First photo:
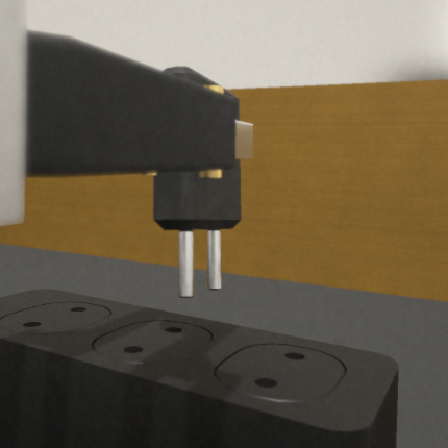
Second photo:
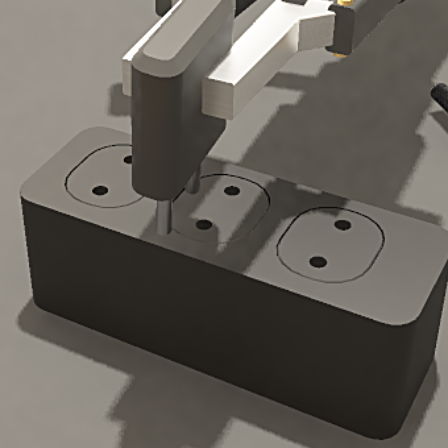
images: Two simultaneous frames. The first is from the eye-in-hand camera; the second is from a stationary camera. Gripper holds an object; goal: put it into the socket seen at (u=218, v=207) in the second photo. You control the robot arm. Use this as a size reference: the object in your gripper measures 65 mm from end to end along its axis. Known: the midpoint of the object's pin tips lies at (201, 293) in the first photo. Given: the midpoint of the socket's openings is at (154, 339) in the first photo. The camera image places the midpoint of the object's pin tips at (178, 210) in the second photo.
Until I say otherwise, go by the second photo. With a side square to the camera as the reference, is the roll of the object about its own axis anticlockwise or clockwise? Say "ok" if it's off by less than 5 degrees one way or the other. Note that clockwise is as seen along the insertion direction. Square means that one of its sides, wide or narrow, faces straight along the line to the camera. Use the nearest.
clockwise
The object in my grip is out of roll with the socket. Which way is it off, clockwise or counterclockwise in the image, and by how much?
Counterclockwise, by 3°.
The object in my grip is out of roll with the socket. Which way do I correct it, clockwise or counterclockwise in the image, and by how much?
Clockwise, by 3°.
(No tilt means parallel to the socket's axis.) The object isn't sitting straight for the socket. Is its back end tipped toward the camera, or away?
Toward
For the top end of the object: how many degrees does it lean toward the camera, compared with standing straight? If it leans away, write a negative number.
+6°
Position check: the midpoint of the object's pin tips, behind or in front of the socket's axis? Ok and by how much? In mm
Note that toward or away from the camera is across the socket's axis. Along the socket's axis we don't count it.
in front, 13.9 mm
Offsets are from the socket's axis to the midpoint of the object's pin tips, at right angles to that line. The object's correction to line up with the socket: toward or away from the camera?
Away
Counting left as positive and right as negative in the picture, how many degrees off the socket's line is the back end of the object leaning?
-2°
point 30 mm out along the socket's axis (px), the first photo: (158, 229)
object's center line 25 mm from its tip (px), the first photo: (200, 209)
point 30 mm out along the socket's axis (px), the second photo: (219, 124)
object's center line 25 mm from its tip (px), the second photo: (180, 144)
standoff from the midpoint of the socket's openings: 9.6 mm
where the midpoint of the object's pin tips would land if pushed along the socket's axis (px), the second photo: (178, 236)
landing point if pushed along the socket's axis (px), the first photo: (200, 325)
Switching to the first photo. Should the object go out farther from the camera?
No
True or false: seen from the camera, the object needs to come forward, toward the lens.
True
